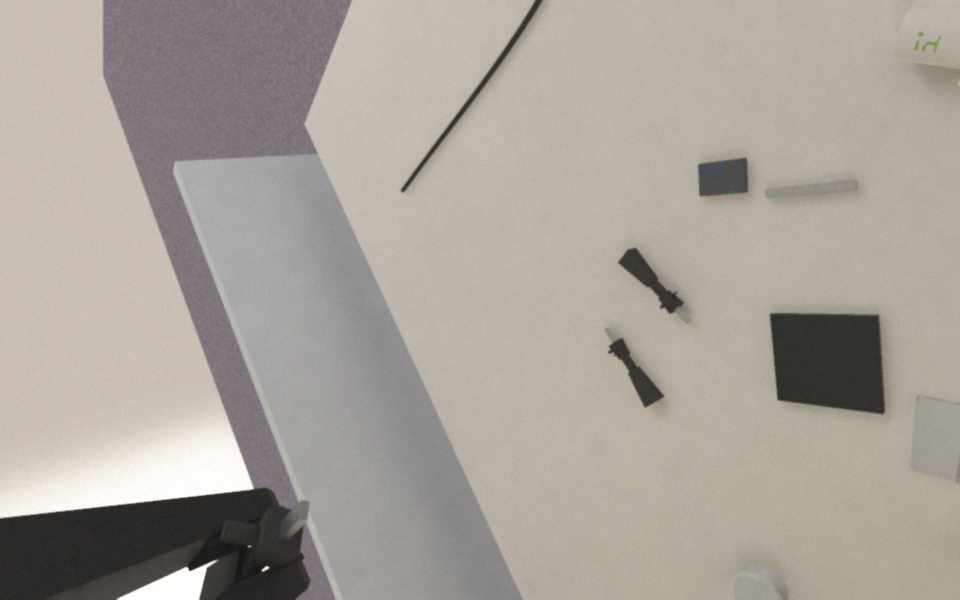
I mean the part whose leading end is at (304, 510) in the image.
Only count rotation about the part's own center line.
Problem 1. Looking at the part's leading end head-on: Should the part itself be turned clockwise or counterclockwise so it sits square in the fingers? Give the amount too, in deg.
Counterclockwise, 32 degrees
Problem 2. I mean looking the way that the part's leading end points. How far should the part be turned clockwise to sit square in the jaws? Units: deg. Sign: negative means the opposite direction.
+32
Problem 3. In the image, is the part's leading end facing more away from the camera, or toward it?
Toward
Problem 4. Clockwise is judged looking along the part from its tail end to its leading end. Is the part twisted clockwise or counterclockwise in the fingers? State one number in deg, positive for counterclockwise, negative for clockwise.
+32
